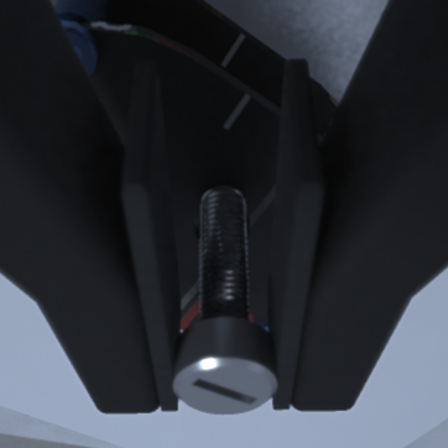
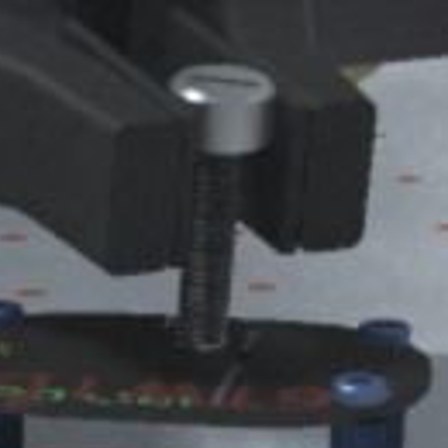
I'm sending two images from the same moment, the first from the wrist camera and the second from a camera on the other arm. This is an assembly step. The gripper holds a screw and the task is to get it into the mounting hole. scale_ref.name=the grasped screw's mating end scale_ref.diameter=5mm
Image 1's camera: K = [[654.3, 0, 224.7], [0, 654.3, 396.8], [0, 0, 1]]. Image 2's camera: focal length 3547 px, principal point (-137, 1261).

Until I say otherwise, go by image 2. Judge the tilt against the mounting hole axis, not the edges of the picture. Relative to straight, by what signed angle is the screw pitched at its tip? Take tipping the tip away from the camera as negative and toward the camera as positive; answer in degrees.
-7.7°

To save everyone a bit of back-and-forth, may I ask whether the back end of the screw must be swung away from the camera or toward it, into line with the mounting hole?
Away

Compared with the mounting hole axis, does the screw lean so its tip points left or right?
left

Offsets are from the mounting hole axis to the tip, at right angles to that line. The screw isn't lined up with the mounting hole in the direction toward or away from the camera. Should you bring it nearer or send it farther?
Nearer

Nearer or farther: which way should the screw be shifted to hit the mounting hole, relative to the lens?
Nearer

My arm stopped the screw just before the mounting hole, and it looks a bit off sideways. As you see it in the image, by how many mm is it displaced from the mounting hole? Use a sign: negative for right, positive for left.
+1.5 mm

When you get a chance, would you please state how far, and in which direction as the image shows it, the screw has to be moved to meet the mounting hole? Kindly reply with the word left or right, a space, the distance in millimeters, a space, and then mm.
right 1.5 mm
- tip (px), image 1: (222, 202)
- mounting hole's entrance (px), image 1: (222, 227)
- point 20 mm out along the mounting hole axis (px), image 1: (225, 354)
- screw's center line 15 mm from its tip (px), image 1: (224, 309)
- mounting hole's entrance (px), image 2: (216, 356)
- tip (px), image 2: (200, 341)
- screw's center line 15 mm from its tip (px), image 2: (214, 184)
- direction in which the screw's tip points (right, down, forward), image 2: [-0.03, 0.80, 0.60]
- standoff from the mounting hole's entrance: 0.5 mm
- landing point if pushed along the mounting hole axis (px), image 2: (200, 346)
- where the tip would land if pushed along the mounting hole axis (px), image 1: (222, 199)

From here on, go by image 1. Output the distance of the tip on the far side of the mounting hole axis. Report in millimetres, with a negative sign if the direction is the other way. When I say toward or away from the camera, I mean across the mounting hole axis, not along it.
-3.7

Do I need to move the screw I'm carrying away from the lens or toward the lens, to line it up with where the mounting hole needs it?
I need to move it away from the lens.
